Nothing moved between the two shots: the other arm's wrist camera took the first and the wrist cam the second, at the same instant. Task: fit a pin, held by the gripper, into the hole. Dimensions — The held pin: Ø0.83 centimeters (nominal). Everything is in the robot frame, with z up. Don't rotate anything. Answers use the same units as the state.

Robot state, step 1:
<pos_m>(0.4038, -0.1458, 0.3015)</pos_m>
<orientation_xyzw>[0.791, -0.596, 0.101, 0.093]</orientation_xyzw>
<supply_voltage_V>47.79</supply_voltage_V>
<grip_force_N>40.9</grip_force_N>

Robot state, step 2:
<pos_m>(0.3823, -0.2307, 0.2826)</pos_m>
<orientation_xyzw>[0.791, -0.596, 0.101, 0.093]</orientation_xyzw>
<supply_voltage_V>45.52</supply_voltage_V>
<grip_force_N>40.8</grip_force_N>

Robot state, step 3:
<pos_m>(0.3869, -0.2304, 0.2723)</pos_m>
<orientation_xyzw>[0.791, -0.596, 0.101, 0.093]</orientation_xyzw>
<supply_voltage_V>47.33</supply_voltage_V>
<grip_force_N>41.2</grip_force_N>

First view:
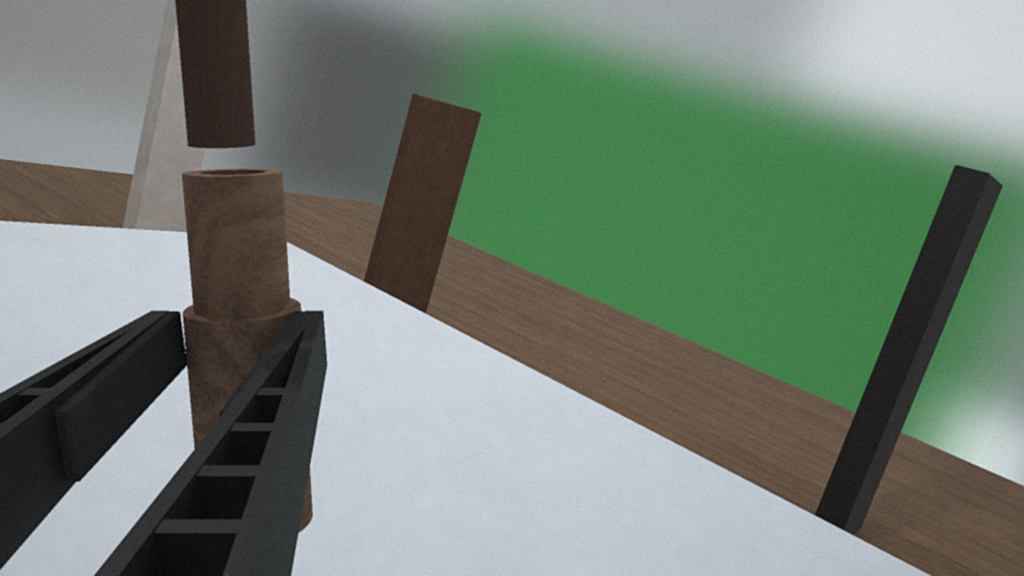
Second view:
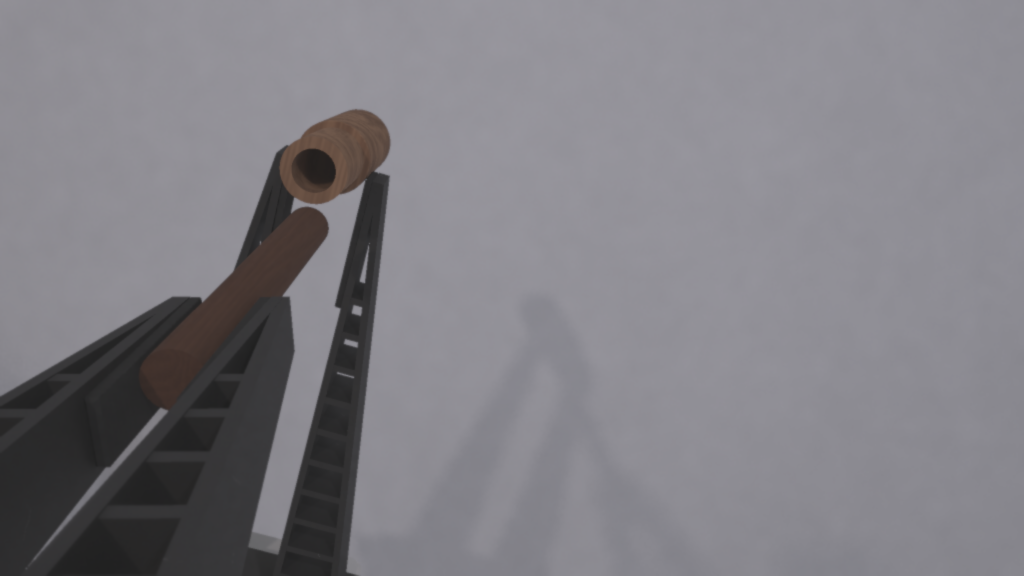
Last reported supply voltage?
47.33 V
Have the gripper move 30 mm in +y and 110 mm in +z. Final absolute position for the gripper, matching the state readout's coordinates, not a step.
(0.3869, -0.2004, 0.3823)
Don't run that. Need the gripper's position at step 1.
(0.4038, -0.1458, 0.3015)
